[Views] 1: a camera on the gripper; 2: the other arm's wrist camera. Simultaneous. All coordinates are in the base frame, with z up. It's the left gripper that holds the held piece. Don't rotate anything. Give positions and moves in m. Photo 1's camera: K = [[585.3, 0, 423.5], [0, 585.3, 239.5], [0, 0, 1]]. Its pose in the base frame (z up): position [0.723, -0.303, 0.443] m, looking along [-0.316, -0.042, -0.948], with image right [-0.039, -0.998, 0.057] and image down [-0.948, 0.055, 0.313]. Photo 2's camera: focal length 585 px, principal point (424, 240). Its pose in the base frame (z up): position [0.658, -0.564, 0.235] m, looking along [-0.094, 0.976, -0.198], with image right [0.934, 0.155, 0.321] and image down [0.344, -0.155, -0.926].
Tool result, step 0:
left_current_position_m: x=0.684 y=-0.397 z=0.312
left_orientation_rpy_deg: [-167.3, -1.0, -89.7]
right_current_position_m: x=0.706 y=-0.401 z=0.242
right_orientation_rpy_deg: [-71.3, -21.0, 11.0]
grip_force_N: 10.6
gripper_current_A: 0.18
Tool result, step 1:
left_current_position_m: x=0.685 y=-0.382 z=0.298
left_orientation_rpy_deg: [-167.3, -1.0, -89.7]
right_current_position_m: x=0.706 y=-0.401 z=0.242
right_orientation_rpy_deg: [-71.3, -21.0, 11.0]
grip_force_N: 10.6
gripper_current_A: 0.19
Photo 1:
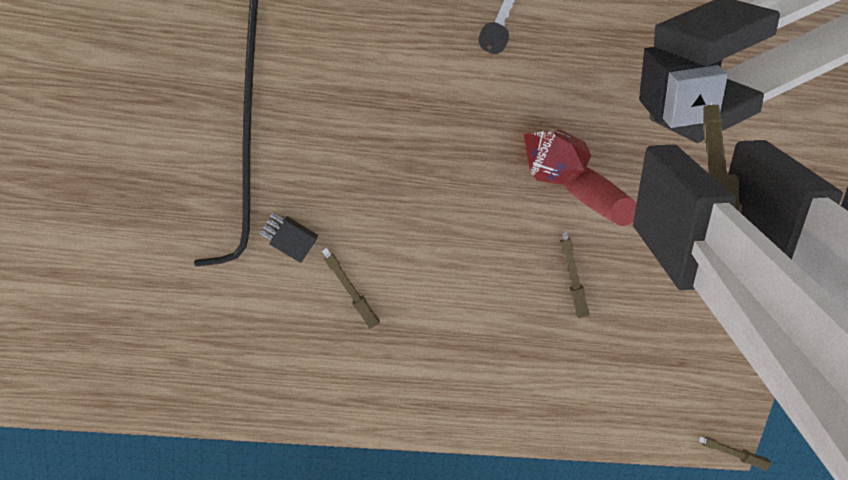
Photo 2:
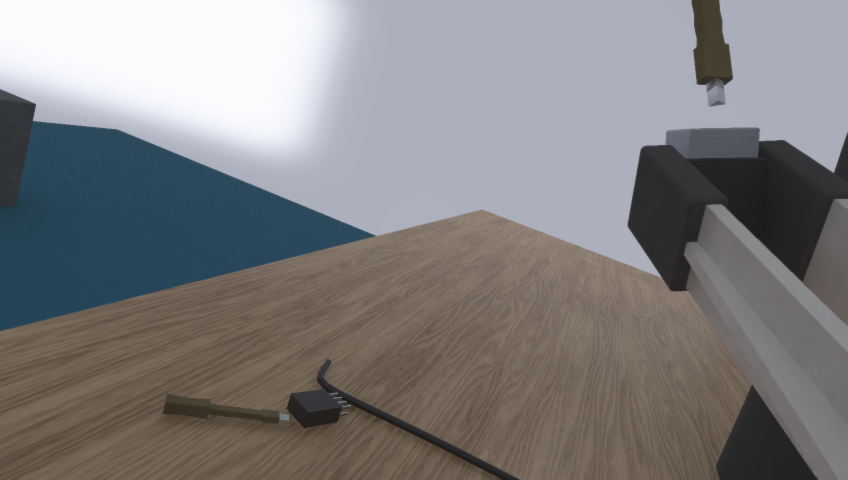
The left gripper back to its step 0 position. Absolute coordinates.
x=0.684 y=-0.397 z=0.312
